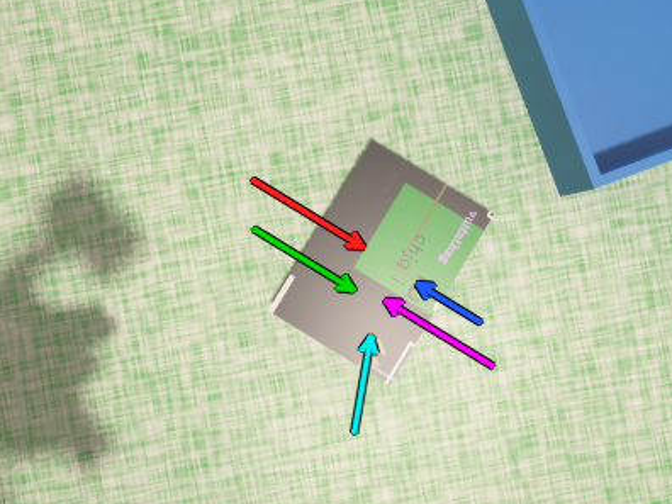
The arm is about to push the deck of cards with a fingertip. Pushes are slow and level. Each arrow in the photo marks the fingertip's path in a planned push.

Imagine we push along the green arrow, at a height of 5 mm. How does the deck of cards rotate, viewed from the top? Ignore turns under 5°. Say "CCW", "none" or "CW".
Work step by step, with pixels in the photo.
The push goes from (254, 229) to (353, 289).
In the photo, it goes mostly right.
The center of mass is at (380, 261).
The push's line passes below the center of mass.
Pushing right, below the center of mass, turns it counterclockwise.
Answer: CCW
